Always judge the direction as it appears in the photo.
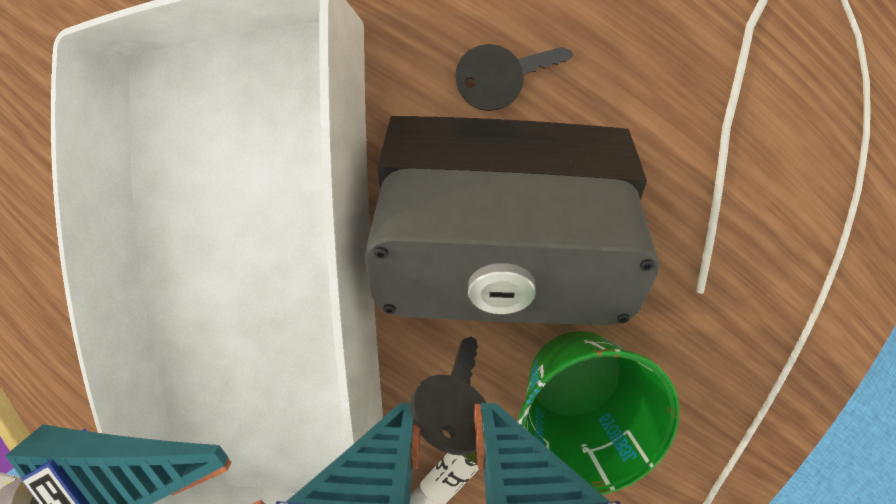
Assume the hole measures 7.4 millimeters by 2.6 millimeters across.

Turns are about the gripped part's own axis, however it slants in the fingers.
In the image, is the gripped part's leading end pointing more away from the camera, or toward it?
away

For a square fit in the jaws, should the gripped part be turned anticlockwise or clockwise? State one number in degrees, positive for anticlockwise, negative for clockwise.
28

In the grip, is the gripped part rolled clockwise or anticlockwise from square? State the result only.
clockwise
